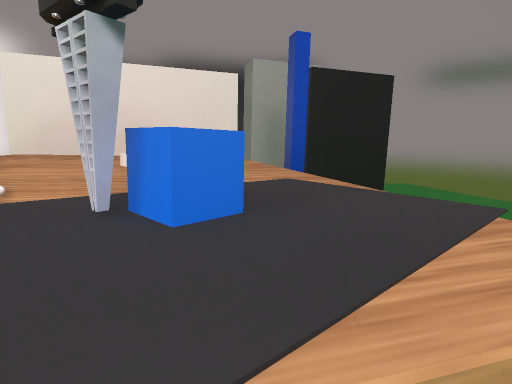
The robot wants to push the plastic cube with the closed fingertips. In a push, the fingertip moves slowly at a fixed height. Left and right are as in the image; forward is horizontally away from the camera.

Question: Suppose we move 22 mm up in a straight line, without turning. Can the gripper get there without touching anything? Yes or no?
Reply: Yes
